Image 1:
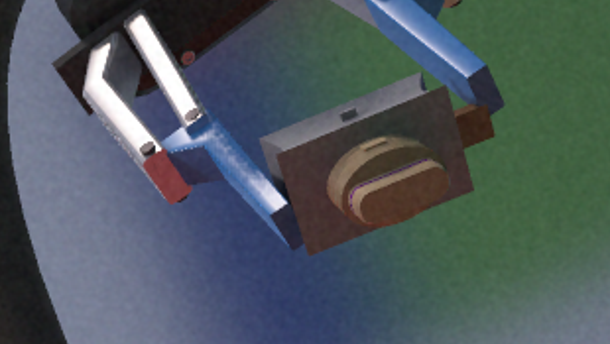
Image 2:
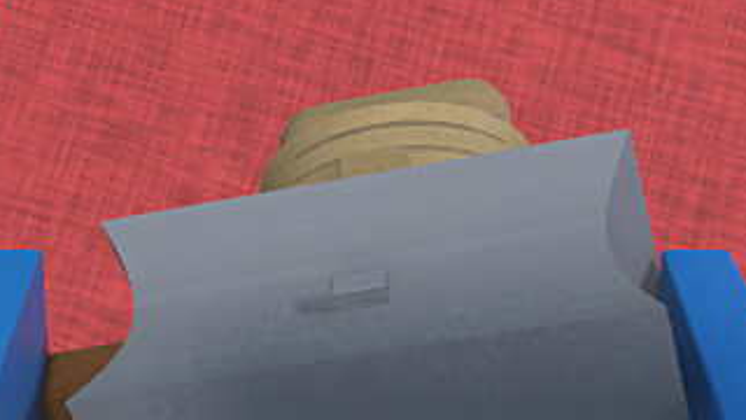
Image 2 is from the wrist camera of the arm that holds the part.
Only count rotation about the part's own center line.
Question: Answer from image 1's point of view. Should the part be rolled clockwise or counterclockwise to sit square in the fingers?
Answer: Counterclockwise
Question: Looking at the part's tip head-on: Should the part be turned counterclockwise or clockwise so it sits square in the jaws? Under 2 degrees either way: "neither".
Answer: Counterclockwise
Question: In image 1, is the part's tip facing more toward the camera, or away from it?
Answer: Toward
